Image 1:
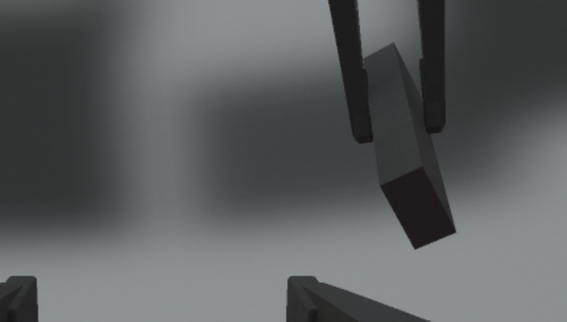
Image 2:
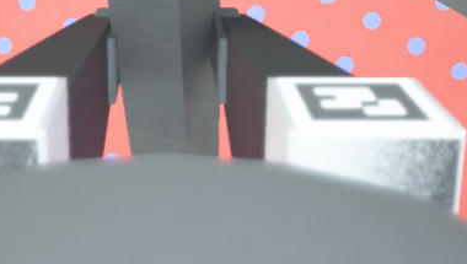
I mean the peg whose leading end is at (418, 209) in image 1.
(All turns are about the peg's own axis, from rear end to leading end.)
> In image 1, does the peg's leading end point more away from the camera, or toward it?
toward
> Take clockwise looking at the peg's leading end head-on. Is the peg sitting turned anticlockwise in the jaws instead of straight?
yes
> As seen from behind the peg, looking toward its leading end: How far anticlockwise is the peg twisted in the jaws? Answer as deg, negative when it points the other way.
-19
